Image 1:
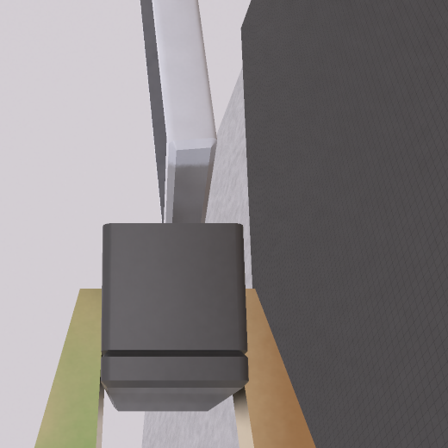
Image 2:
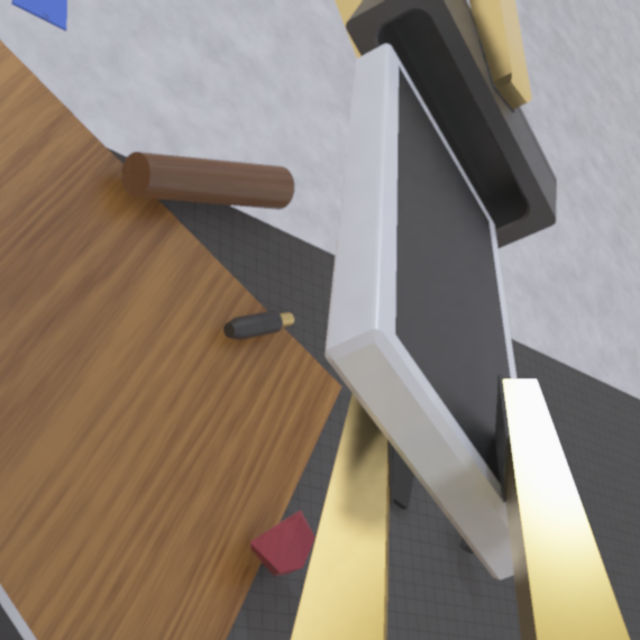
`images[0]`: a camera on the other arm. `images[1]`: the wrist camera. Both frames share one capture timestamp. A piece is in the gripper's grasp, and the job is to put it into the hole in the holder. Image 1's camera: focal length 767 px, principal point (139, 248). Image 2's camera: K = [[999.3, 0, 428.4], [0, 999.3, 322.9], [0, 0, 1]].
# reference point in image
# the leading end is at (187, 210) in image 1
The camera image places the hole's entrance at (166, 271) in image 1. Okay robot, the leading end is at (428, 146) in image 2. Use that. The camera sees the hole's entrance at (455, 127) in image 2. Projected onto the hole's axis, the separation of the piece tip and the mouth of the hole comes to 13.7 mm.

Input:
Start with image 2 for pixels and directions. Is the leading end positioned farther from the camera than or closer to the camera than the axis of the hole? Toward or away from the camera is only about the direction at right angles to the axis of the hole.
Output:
farther

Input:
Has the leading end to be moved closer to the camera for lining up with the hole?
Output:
yes

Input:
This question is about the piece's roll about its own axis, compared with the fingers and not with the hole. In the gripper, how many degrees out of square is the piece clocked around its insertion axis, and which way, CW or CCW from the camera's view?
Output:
29° CCW

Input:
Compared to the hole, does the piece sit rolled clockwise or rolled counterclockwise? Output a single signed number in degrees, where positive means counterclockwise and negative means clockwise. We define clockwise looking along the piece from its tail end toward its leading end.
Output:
-1

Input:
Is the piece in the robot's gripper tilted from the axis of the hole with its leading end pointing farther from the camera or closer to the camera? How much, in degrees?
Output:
3 degrees closer

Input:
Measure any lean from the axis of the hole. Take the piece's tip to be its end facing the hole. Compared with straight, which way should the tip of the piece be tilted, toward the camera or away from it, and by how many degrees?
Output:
Away from the camera, 3°

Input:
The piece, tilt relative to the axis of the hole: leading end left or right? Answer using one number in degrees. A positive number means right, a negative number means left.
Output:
-9

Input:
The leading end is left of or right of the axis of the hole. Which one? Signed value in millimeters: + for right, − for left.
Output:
-5.1
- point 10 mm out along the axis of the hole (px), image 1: (166, 228)
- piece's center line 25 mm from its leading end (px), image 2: (430, 193)
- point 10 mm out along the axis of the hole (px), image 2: (451, 140)
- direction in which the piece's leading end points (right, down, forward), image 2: [-0.02, -0.58, 0.81]
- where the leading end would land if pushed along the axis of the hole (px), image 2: (434, 127)
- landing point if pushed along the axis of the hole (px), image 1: (188, 268)

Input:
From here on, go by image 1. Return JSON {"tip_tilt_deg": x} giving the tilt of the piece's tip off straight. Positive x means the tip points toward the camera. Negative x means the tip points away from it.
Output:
{"tip_tilt_deg": 8}

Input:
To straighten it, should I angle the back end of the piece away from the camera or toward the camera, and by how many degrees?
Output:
Toward the camera, 8 degrees
